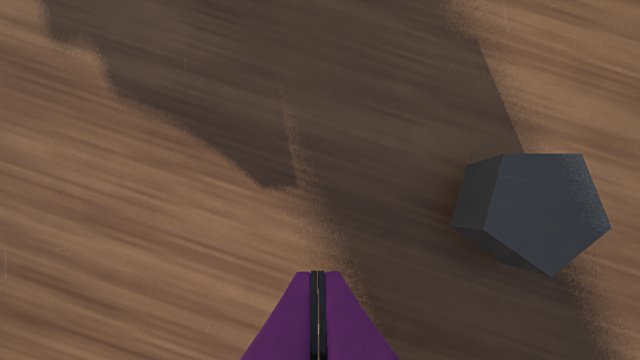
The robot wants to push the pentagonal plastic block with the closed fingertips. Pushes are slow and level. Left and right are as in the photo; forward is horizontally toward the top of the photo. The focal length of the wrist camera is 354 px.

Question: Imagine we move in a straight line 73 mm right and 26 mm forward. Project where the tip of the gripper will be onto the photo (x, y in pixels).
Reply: (524, 204)

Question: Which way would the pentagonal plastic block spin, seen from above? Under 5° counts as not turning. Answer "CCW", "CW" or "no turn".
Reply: no turn
